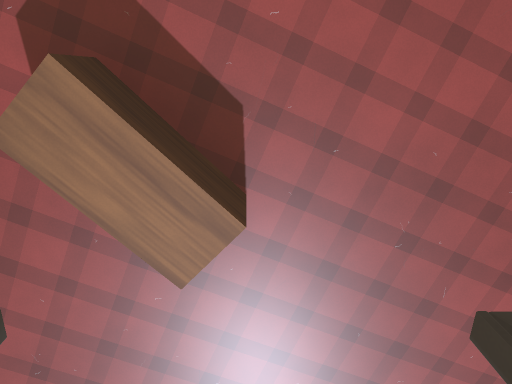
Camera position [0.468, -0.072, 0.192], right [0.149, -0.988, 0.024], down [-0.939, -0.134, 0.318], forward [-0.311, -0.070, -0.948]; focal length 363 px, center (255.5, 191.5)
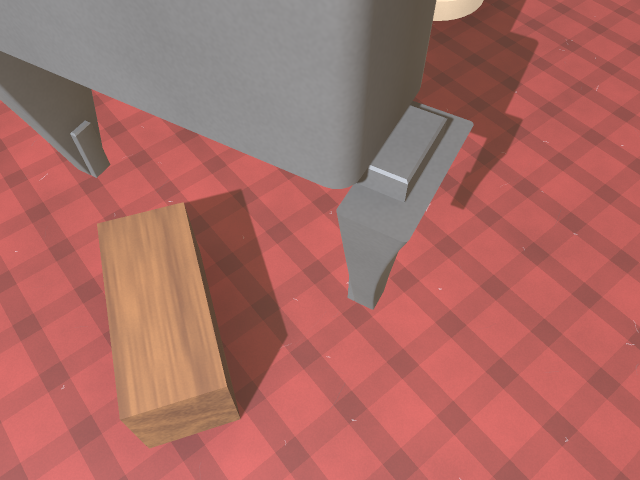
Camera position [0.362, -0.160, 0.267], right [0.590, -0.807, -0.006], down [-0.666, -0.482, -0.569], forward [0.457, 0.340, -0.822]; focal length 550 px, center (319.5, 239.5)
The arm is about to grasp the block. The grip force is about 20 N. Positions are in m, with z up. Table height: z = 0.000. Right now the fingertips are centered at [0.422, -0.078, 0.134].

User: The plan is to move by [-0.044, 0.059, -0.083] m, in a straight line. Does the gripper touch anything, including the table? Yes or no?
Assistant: No

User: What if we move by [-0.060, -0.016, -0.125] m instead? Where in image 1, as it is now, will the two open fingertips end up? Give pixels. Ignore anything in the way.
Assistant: [179, 267] and [335, 269]

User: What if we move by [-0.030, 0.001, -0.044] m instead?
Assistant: [90, 310] and [361, 312]

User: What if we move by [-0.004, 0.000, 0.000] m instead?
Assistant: [6, 338] and [464, 339]

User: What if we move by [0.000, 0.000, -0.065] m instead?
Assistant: [119, 202] and [367, 206]
